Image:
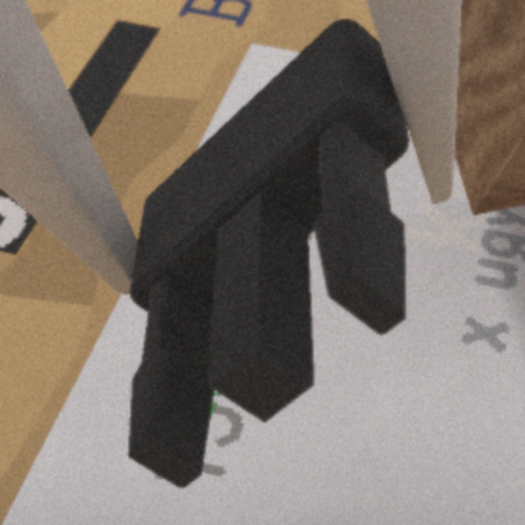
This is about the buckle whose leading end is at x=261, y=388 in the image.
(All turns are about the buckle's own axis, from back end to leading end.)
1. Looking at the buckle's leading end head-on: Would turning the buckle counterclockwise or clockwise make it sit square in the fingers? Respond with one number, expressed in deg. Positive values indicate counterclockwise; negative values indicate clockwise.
-27
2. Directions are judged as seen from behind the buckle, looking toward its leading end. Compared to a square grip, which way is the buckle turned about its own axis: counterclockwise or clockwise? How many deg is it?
Clockwise, 27°
